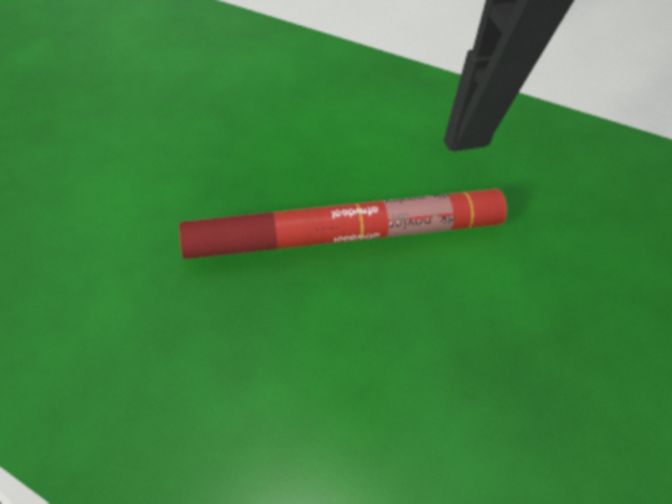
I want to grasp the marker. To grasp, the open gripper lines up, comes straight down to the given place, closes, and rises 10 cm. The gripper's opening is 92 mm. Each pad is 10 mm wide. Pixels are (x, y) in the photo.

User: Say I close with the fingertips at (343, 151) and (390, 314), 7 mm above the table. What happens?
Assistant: It's held firmly, and lifts cleanly.
